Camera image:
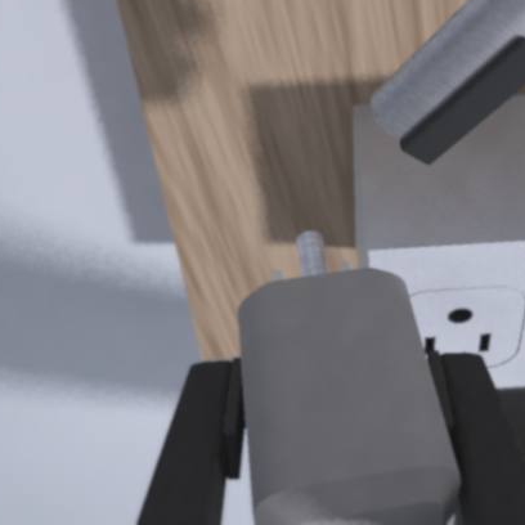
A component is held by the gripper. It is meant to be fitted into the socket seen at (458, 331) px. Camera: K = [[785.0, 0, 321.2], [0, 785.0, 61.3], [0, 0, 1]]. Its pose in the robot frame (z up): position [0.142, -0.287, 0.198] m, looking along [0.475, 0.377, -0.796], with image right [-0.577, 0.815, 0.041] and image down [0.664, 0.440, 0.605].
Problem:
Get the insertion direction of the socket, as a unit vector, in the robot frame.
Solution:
[0.00, 0.00, -1.00]
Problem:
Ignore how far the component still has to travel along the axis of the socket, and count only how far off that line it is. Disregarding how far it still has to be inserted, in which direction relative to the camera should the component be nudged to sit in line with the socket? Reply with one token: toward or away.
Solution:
away
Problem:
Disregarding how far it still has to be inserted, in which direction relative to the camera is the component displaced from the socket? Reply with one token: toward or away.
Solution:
toward
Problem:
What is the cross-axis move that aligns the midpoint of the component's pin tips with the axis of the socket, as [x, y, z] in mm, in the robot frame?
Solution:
[11.9, 49.5, 0.0]
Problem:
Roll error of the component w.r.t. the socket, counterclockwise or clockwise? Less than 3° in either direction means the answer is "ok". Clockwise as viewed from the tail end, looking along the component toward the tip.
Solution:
ok
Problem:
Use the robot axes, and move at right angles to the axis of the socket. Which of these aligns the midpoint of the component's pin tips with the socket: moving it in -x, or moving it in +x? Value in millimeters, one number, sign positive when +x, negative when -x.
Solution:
11.9
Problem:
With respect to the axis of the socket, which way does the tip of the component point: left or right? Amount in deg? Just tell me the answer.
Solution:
Left, 6°
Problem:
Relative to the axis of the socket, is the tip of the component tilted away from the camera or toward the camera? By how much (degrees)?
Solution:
Toward, 1°
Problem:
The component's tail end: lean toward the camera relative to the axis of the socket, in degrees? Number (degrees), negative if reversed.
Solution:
-1
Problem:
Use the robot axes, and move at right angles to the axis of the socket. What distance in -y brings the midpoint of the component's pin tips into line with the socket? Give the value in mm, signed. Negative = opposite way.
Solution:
-49.5
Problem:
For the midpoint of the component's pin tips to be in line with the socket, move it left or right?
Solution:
Right
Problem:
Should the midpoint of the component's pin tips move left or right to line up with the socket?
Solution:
Right
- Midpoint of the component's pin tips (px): x=310, y=258
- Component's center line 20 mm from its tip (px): x=326, y=354
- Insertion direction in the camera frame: [-0.04, -0.60, 0.80]
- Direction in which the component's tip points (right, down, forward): [-0.15, -0.61, 0.78]
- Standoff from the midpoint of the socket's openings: 8.8 mm
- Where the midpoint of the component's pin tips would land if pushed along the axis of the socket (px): x=308, y=222
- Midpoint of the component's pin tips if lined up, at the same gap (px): x=465, y=366
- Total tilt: 6°
